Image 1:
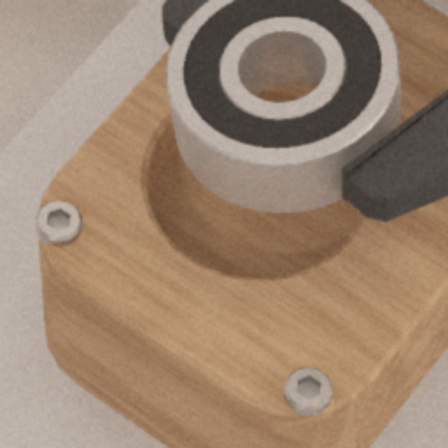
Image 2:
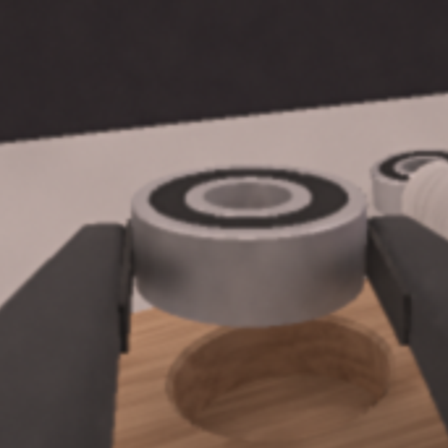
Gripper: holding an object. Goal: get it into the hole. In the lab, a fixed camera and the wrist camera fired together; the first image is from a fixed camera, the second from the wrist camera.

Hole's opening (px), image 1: [256, 178]
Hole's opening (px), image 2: [278, 369]
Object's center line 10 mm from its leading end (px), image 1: [282, 70]
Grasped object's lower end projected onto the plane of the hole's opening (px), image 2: [264, 380]

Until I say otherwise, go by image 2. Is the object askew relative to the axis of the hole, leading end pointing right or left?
Left
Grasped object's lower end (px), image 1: [287, 117]

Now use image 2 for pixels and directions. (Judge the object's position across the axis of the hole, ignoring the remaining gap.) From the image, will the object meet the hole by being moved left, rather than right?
No
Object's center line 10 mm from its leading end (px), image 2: [247, 201]
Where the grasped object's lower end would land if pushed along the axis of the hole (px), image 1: [279, 180]
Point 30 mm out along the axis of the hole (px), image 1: [270, 52]

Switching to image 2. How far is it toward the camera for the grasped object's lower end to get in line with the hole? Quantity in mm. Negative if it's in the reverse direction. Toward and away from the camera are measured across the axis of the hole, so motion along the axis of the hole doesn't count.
-2.2
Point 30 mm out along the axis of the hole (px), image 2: [247, 162]

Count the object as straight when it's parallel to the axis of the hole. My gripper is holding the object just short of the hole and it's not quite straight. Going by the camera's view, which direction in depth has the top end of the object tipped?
Away from the camera
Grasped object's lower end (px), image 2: [248, 276]

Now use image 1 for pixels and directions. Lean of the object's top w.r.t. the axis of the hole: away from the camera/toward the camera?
Away
